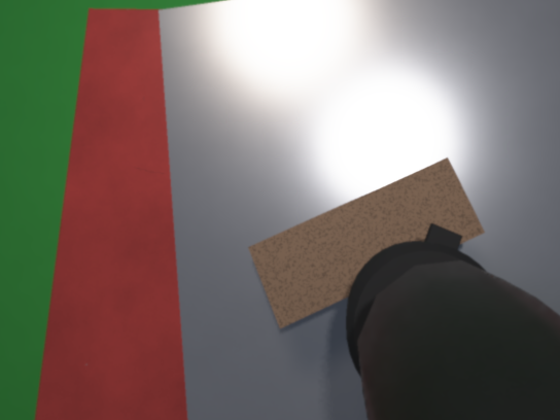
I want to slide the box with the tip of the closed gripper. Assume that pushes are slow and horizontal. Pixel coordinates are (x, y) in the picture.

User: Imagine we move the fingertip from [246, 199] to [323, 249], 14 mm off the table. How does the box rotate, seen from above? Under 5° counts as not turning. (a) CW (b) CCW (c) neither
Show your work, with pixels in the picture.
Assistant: In the picture, it goes mostly right.
The center of mass is at [365, 238].
The push's line passes below the center of mass.
Pushing right, below the center of mass, turns it counterclockwise.
Answer: b
